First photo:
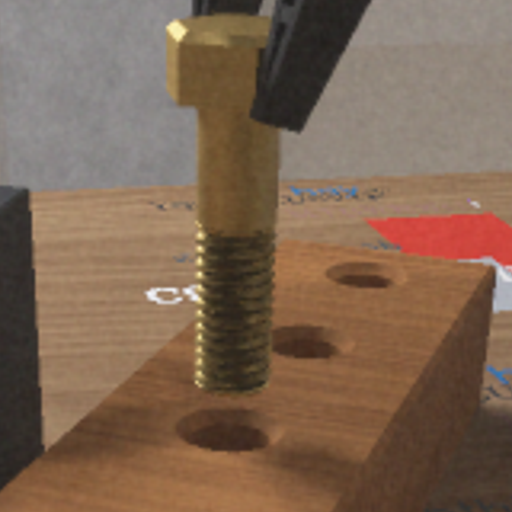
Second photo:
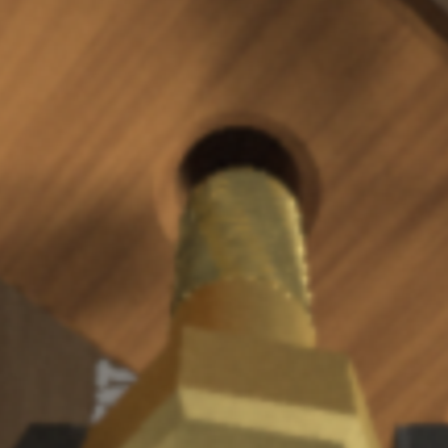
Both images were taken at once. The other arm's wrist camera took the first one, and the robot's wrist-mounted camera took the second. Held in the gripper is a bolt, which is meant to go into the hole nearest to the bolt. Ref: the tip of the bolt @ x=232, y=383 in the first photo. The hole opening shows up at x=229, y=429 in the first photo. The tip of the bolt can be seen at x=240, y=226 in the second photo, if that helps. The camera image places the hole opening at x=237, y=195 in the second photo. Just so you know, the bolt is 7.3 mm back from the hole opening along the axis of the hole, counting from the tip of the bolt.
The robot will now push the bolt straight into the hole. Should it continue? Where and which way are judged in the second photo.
Yes. It's lined up and straight, so push it straight in.
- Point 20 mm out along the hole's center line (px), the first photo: x=232, y=304
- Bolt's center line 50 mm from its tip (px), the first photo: x=241, y=31
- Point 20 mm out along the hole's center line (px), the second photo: x=237, y=277
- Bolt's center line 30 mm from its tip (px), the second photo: x=239, y=377
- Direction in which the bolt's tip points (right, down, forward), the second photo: [0.00, -0.53, 0.85]
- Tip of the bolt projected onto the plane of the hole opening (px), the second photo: x=240, y=198
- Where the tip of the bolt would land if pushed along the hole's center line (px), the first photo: x=231, y=428
